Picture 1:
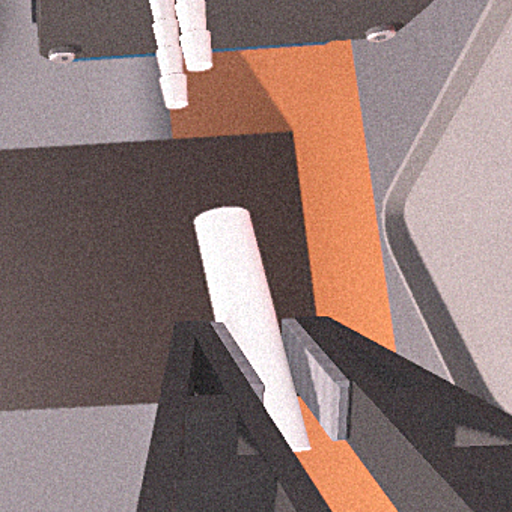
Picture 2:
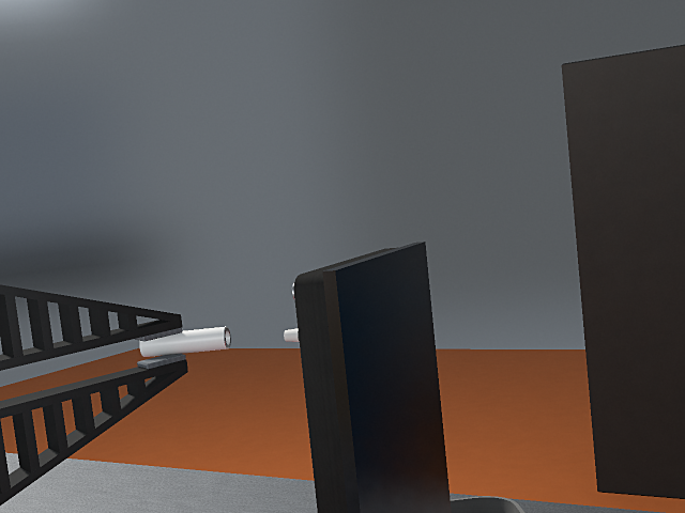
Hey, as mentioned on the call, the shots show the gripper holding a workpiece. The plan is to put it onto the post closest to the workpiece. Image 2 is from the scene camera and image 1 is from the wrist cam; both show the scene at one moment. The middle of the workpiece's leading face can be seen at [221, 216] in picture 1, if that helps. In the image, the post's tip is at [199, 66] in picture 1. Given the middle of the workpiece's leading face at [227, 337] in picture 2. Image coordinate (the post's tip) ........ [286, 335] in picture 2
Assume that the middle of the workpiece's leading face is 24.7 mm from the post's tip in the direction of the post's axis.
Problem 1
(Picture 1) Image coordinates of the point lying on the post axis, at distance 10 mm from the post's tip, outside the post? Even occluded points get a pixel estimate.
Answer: [208, 123]
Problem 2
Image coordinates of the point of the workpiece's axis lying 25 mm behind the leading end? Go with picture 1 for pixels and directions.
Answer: [262, 386]
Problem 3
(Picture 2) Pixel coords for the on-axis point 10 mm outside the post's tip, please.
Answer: [261, 336]
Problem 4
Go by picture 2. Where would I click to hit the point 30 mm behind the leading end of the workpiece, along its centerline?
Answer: [151, 345]
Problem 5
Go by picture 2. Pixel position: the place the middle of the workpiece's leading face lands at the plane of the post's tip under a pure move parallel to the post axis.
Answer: [288, 335]
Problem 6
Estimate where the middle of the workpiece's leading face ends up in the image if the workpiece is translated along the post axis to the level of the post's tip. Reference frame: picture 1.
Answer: [198, 69]
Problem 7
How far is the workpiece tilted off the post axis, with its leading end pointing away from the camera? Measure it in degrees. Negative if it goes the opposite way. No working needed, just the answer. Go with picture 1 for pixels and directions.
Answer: 11
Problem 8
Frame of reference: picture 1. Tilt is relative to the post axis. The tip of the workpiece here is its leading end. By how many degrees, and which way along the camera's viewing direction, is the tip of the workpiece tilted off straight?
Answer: 11° away from the camera
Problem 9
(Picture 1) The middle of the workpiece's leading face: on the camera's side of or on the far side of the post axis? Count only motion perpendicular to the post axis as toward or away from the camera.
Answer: Far side
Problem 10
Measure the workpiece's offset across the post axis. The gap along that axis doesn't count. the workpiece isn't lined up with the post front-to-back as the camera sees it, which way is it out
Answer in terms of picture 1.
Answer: back, away from the camera
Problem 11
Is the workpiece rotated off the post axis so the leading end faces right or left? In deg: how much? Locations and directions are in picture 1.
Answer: Left, 4°
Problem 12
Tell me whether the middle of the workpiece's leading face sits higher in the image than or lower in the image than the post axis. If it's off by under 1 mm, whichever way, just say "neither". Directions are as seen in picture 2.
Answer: neither
